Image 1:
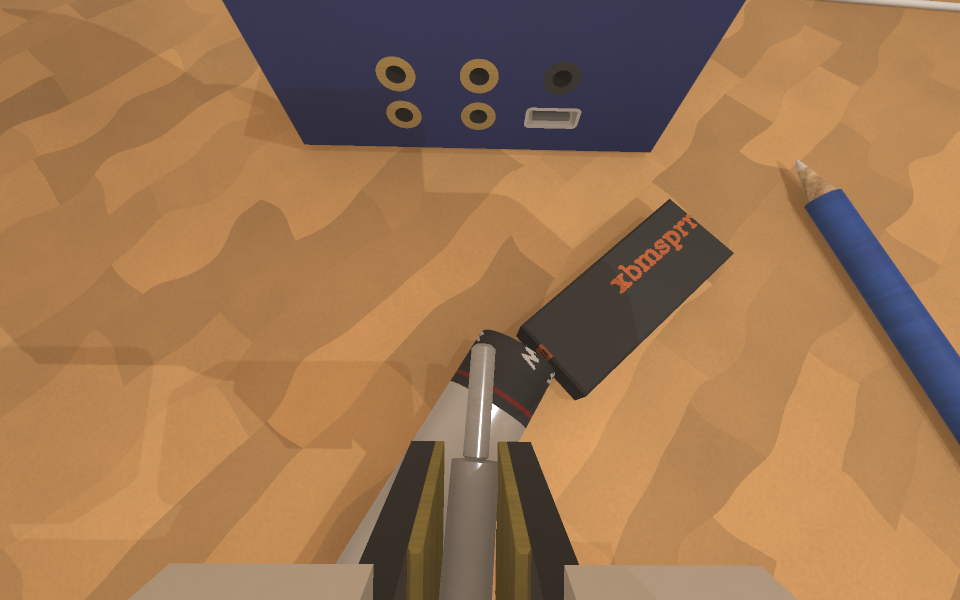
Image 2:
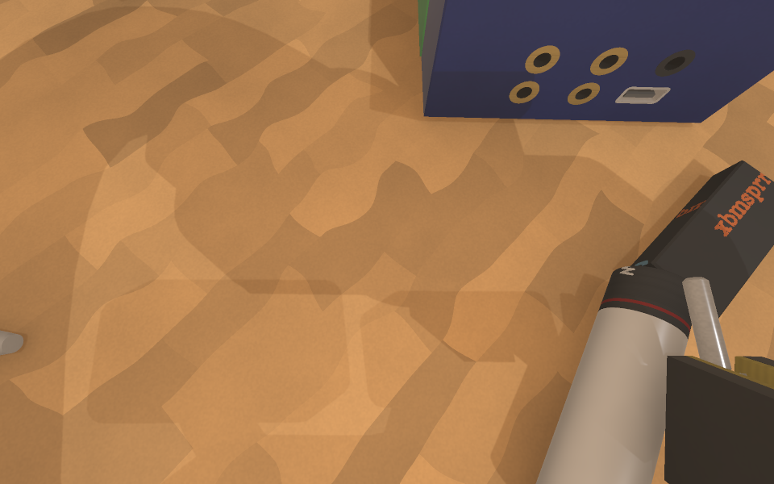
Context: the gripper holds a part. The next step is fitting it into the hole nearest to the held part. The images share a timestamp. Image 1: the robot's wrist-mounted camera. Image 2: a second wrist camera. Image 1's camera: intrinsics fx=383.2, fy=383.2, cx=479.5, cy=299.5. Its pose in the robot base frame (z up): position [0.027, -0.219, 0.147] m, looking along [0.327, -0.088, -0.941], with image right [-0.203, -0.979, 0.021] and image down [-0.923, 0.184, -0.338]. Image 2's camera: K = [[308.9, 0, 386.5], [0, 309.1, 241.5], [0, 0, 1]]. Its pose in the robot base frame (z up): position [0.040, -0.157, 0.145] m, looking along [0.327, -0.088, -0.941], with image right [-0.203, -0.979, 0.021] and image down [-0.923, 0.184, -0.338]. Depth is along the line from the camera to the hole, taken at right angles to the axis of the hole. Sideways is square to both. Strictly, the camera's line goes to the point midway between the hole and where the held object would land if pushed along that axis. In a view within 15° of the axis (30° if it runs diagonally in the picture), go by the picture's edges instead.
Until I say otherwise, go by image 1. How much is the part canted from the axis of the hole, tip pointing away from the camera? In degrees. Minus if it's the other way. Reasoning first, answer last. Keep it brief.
If it were straight, the part would be seen about 77° from end-on
It's seen about 78° from end-on
Its rear end leans 78 - 77 = 1° away from the camera, so its tip points toward the camera
Answer: -1

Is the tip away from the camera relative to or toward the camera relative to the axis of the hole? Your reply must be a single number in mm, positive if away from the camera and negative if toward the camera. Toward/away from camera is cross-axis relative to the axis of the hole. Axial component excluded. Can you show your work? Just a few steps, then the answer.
Image 1: tip at [483, 345], hole at [479, 76]
Image 2: tip at [694, 278], hole at [608, 61]
Let g be the gap along the axis, d the offset away from image 1's camera, and s the offset to the right in image 1
s ≈ 1.4 mm
In image 1 it looks 39.1 mm out along the axis: 0.64 g + 0.77 d - 0.01 s = 39.1
In image 2 it looks 2.7 mm across the axis (right is positive): -0.69 d + 0.72 s = 2.7
Solving: g = 64.1 mm, d = -2.5 mm
Answer: -2.5

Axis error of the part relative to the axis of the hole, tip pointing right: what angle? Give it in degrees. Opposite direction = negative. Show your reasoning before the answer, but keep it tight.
Tip at [483, 345]
30 mm back along its center line: [468, 550]
If it were straight, that would be at [482, 552]
The difference has a component of 13.8 px left
At about 7.0 px/mm, that's 13.8 / 7.0 = 2.0 mm
Its rear end leans asin(2.0 / 30) = 4° that way, so its tip points right
Answer: 4

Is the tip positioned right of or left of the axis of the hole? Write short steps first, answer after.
Tip at [483, 345], hole at [479, 76]
Gap along the axis ≈ 63.7 mm
Pushed straight in, it lands at [485, 67]
Its miss has a component of 6.2 px right
Scale that way ≈ 4.39 px/mm
Offset = 6.2 / 4.39 = 1.4 mm
Answer: Right

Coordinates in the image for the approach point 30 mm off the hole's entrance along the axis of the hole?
[477, 186]

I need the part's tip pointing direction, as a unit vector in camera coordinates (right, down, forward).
[0.07, -0.94, 0.32]

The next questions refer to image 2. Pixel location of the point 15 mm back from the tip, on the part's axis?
[713, 354]

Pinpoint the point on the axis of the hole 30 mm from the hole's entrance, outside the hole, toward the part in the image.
[636, 150]

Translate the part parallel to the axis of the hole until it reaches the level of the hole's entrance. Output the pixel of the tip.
[619, 54]
